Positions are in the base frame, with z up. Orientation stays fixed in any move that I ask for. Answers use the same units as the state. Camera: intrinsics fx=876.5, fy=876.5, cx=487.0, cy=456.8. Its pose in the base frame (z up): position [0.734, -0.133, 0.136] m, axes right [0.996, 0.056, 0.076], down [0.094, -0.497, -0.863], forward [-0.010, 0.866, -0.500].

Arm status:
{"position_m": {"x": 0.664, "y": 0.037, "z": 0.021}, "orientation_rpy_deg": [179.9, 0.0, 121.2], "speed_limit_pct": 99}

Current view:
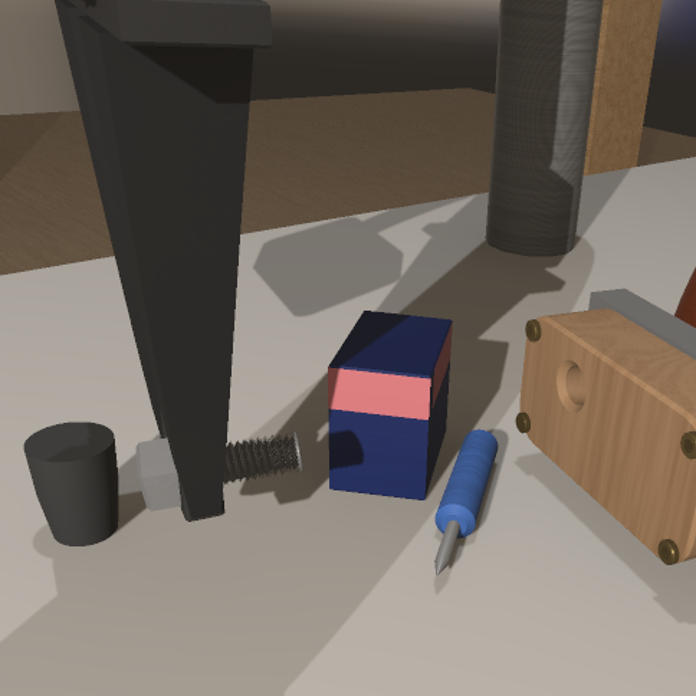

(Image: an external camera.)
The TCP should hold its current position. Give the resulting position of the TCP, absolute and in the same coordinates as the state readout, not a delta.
{"x": 0.664, "y": 0.037, "z": 0.021}
